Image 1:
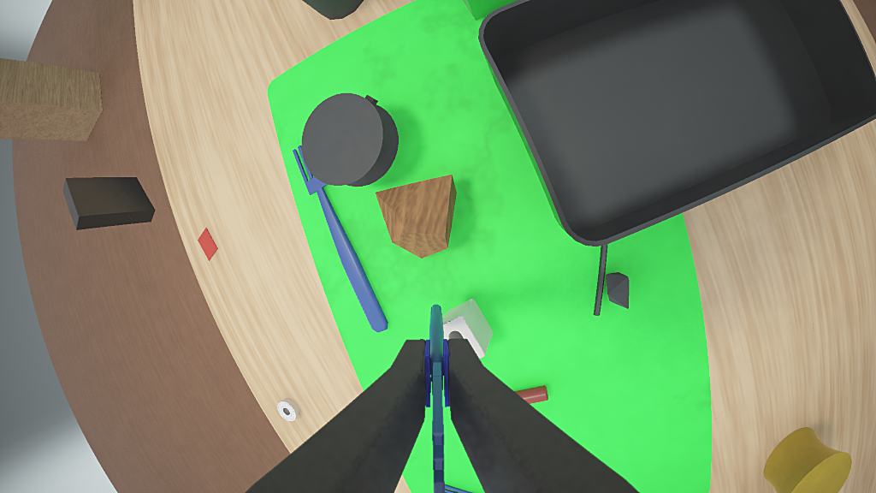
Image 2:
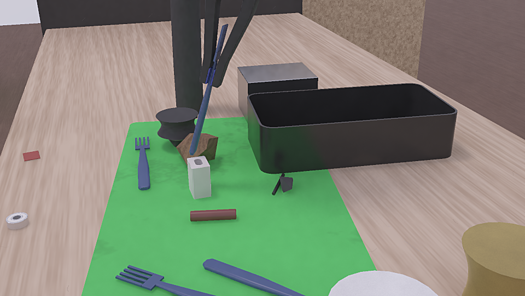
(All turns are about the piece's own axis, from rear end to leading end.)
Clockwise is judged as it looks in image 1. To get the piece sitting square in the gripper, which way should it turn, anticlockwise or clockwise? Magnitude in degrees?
0°
